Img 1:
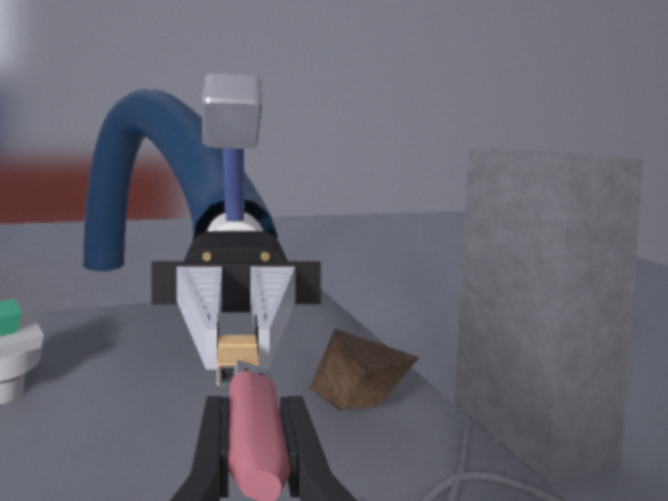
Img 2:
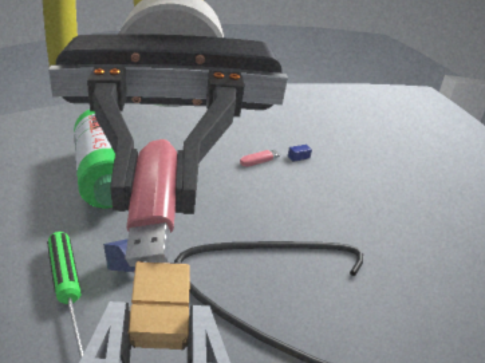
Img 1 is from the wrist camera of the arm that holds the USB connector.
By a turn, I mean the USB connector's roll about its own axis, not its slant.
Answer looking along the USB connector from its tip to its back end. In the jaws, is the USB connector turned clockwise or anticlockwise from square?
Anticlockwise
